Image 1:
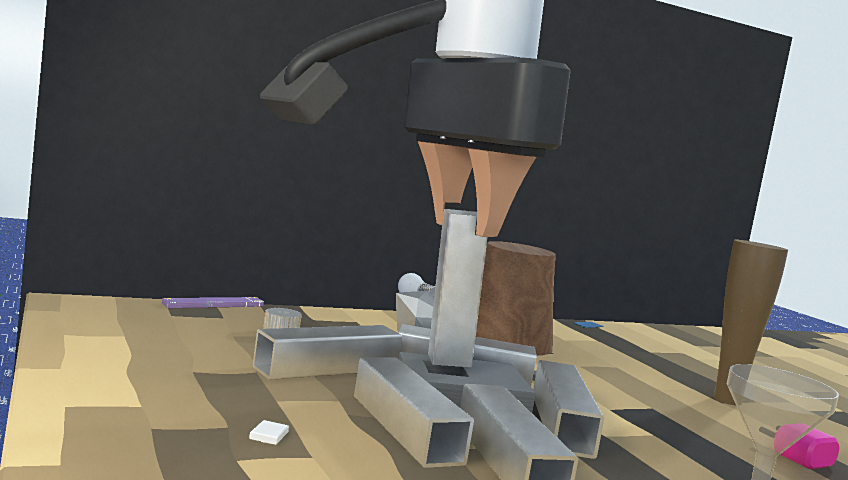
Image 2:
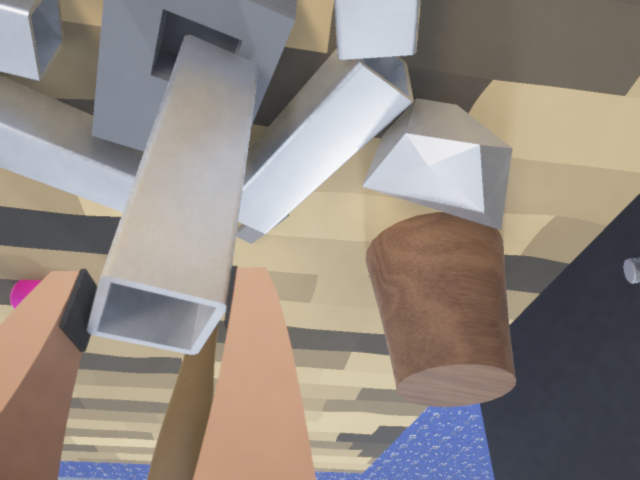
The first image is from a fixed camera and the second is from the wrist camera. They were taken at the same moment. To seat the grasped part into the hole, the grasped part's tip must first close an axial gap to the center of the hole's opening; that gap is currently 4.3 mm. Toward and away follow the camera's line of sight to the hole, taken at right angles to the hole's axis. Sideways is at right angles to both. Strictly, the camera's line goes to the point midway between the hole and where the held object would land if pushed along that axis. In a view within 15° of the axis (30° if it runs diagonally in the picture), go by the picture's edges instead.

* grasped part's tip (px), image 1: (449, 359)
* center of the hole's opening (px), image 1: (445, 368)
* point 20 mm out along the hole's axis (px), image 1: (449, 342)
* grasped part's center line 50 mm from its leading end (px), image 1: (457, 295)
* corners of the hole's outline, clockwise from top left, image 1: (422, 360), (461, 364), (469, 377), (428, 372)
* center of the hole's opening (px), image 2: (195, 58)
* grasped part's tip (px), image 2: (212, 80)
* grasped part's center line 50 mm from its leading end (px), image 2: (193, 161)
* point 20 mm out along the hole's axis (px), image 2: (186, 88)
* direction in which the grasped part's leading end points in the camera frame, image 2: [-0.01, -0.76, 0.65]
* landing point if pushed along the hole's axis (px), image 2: (214, 74)
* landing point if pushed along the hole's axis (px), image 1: (448, 365)

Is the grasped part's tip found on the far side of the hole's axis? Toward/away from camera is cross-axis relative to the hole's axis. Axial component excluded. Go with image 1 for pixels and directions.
yes

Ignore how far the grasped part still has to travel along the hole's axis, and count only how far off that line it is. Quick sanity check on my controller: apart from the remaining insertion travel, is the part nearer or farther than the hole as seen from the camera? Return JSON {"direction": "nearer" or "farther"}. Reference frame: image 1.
{"direction": "farther"}

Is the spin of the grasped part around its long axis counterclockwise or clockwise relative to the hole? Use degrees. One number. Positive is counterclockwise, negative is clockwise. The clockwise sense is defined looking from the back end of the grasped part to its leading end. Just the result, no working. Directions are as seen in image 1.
-2

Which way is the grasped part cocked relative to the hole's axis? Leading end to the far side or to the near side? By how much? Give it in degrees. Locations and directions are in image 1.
far side, 1°

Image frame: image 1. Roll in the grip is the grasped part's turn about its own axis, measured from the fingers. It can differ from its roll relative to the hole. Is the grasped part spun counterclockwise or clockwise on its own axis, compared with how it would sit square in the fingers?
clockwise

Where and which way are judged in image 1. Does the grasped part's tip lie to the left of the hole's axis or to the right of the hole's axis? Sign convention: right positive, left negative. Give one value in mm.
2

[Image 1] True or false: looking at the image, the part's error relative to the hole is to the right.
True

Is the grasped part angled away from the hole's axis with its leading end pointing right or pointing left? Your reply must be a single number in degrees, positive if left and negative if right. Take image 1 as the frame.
-3

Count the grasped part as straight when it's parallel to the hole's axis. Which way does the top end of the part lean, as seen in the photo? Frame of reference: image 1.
Left
